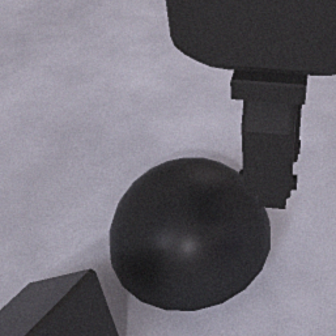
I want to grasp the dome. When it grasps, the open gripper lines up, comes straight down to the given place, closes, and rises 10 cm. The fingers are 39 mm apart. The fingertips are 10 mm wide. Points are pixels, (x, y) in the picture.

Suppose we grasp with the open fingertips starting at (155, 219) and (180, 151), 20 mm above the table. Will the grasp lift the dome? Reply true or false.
false
